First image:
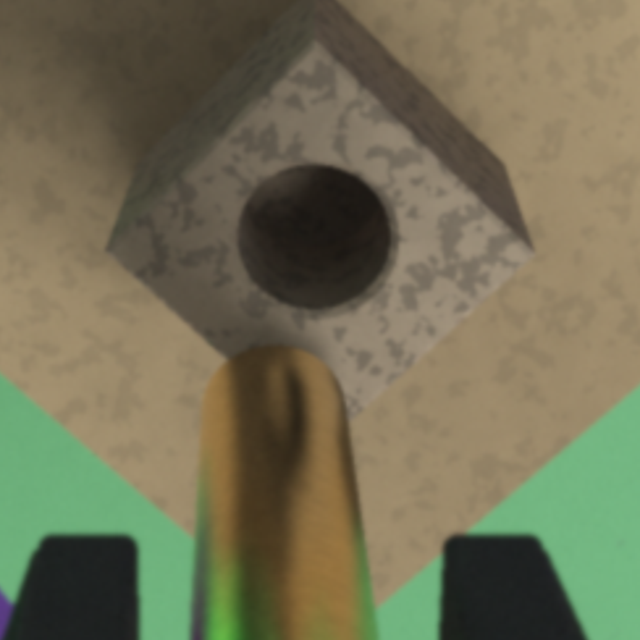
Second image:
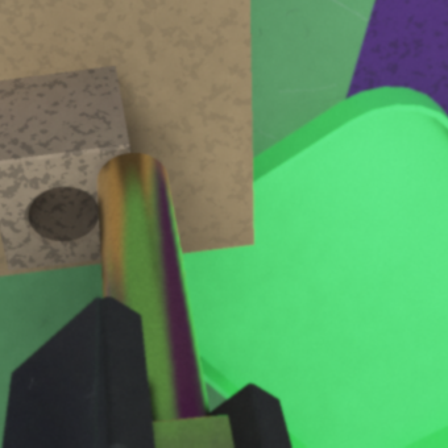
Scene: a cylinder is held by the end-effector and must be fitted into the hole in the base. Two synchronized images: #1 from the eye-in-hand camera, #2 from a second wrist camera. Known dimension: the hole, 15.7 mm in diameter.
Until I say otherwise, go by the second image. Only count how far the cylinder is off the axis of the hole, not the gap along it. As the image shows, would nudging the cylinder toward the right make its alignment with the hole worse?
Yes
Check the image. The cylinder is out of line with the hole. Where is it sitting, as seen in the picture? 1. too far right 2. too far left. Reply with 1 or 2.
1
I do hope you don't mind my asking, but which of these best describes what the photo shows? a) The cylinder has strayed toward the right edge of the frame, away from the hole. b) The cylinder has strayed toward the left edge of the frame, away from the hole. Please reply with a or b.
a
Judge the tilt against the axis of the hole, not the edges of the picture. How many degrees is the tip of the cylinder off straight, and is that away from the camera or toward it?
2°, away from the camera
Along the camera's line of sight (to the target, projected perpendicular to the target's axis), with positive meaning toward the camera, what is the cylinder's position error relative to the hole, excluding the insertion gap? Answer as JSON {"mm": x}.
{"mm": 10}
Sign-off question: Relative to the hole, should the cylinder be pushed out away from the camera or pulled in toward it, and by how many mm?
Out away from the camera, 10 mm
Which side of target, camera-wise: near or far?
Near.
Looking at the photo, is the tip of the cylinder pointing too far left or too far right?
It's pointing too far right.
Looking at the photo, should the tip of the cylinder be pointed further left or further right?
It should be pointed further left.
